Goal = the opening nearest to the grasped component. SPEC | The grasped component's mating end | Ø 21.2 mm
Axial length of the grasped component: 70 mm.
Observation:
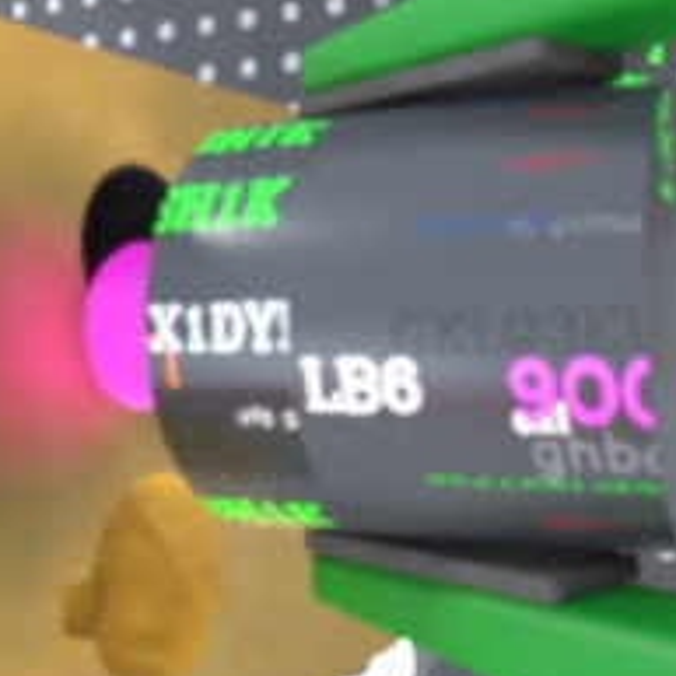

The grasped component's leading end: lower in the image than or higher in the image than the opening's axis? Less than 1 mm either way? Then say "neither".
Lower

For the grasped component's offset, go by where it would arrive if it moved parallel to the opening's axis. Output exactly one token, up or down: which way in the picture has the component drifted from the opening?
down

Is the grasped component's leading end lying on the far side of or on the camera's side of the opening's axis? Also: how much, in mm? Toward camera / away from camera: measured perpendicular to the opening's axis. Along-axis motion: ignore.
3.1 mm to the camera's side

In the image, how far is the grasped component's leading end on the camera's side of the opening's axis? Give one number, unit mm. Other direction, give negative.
3.1

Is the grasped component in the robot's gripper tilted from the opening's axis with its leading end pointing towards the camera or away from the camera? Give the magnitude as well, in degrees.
0°

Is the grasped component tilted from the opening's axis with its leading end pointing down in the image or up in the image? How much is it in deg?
2° up

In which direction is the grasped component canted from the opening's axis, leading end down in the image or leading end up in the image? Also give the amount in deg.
2° up
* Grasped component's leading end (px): (138,325)
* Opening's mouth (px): (143,254)
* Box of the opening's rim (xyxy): [84, 168, 193, 339]
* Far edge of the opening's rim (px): (193,252)
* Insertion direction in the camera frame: [-0.91, 0.08, 0.42]
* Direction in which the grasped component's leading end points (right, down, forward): [-0.91, 0.04, 0.42]
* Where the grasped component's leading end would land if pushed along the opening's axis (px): (134,325)
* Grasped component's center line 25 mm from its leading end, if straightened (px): (306,313)
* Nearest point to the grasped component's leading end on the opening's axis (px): (146,254)
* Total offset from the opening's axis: 9.7 mm
